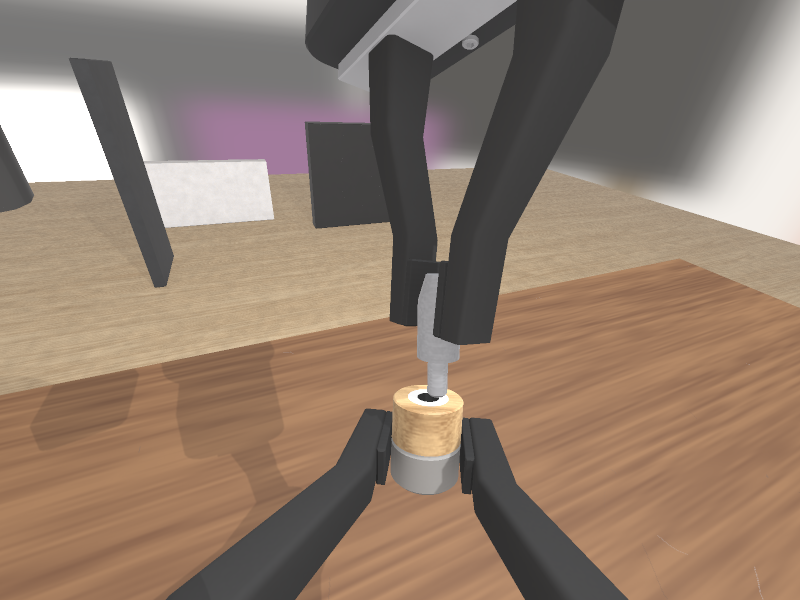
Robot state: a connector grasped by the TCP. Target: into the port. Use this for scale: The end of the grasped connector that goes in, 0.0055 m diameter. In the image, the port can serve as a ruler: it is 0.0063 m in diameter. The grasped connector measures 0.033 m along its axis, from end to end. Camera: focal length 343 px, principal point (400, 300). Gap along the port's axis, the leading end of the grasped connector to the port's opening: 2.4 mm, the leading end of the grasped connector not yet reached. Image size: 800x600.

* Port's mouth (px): (428, 397)
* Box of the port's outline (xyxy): [417, 393, 438, 402]
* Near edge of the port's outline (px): (427, 401)
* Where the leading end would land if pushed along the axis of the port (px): (436, 403)
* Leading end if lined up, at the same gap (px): (428, 389)
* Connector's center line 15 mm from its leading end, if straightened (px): (440, 341)
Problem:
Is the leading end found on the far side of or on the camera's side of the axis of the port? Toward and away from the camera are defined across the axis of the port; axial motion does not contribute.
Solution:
Camera's side
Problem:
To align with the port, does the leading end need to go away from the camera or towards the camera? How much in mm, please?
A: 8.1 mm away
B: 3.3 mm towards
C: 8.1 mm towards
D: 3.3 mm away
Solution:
D
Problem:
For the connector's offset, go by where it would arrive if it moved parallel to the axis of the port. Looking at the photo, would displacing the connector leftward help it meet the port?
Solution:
Yes
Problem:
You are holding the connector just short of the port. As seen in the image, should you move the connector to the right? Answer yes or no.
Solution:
No
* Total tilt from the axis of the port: 2.2 degrees
